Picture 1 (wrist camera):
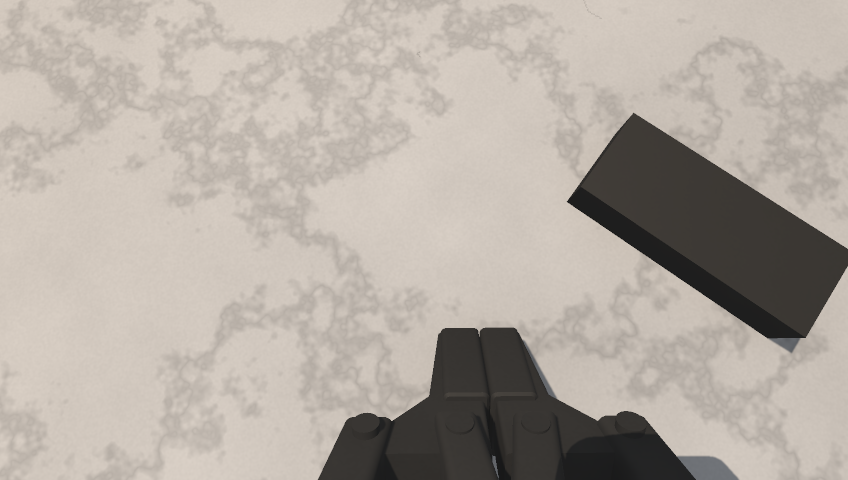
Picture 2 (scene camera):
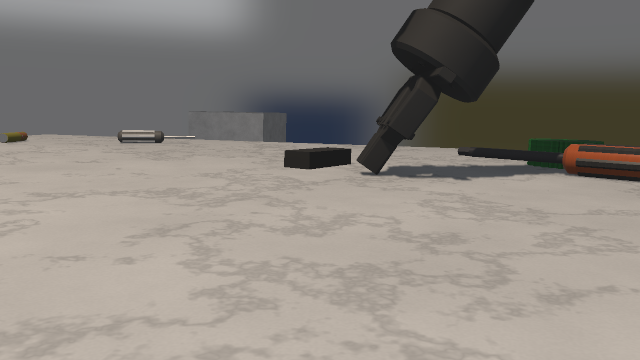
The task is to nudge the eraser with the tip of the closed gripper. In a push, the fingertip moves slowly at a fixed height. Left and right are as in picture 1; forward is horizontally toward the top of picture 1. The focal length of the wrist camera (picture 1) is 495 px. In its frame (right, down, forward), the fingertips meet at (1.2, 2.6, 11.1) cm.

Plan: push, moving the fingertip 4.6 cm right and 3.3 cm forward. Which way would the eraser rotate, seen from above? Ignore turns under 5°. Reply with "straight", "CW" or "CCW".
CW

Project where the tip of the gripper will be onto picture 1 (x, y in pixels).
(669, 210)

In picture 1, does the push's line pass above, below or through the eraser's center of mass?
Above it
